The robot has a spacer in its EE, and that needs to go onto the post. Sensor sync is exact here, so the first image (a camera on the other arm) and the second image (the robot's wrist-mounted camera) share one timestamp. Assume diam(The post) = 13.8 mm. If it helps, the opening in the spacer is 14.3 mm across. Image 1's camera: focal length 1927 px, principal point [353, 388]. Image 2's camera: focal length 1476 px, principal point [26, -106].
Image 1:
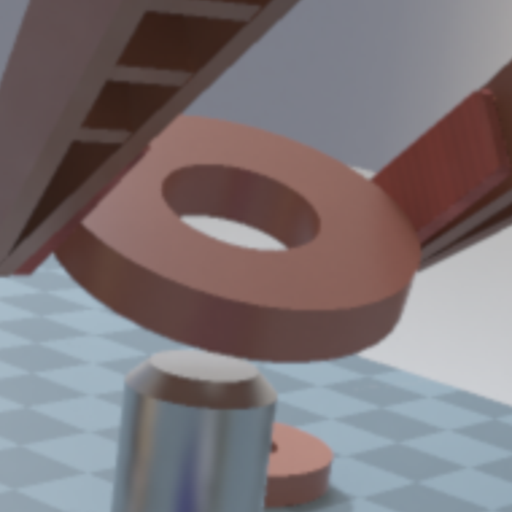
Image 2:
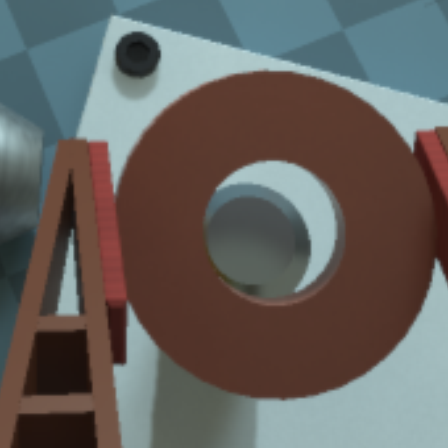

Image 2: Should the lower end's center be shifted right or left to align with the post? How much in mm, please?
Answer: 0 mm
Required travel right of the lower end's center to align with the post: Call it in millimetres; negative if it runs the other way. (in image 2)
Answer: 0
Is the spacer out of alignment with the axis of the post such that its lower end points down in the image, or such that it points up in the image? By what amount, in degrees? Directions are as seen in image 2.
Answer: 19° up
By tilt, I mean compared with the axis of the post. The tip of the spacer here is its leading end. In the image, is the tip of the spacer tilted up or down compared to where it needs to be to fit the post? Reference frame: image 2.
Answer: up
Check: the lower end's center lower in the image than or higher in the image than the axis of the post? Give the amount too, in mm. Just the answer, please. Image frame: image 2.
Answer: 1 mm lower
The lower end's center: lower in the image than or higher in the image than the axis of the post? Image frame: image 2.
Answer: lower
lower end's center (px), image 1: [226, 259]
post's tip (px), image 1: [204, 365]
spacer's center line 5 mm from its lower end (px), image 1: [240, 210]
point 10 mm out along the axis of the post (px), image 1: [217, 256]
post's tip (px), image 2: [250, 239]
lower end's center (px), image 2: [267, 227]
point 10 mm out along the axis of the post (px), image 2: [262, 218]
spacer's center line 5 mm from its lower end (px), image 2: [273, 232]
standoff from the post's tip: 10 mm
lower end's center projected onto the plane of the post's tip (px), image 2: [255, 248]
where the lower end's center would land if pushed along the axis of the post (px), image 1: [213, 368]
